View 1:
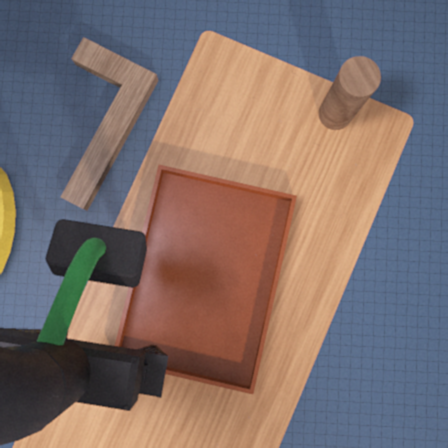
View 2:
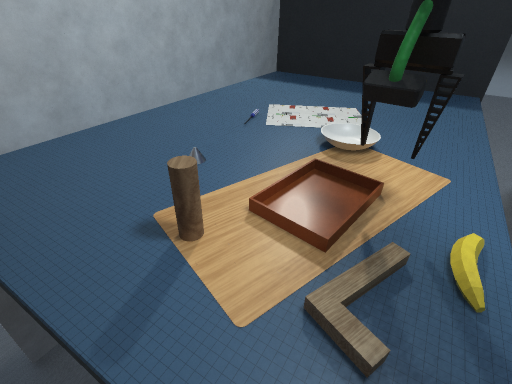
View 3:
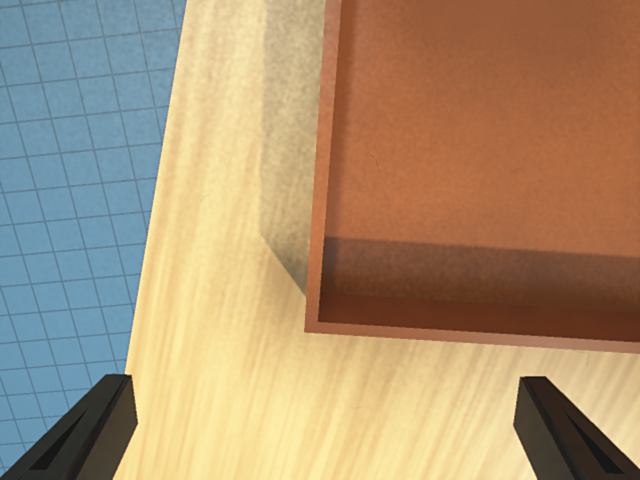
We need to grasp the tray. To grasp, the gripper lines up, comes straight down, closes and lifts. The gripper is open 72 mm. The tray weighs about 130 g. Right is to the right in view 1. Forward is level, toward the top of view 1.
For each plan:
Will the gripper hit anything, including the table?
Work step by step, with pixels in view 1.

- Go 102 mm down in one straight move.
Path of the gripper's tip: (108, 344) to (127, 334)
Height above the table: 92 mm to -9 mm
After 90 mm, a finger hits the tray at (159, 346).
Answer: Yes
